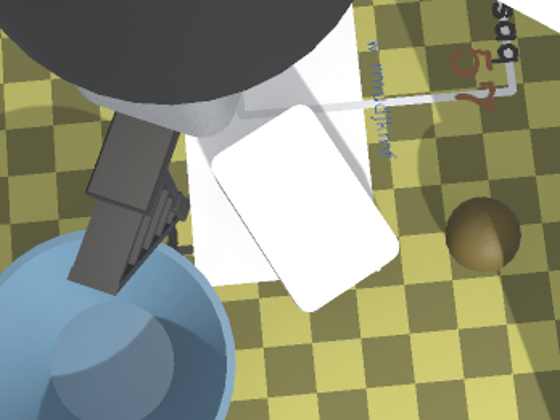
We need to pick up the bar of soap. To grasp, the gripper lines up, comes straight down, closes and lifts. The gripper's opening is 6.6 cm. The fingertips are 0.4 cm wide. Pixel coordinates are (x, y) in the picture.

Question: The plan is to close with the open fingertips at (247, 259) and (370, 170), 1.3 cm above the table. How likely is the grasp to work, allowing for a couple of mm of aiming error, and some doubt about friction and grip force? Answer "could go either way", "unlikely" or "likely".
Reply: likely
